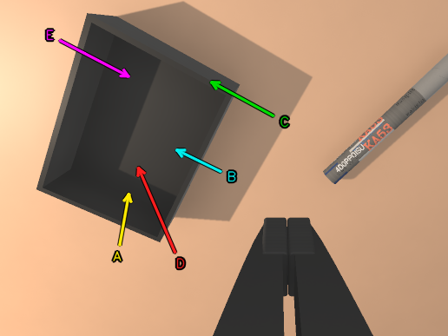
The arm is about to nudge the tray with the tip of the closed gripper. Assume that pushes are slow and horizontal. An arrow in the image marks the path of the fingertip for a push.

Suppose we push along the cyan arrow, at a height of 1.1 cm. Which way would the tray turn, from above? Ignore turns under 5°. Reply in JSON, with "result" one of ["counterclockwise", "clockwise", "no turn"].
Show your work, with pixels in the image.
The push goes from (220, 171) to (177, 150).
In the image, it goes mostly left.
The center of mass is at (142, 133).
The push's line passes through the center of mass.
Pushing left, through the center of mass, slides it with almost no turn.
Answer: {"result": "no turn"}
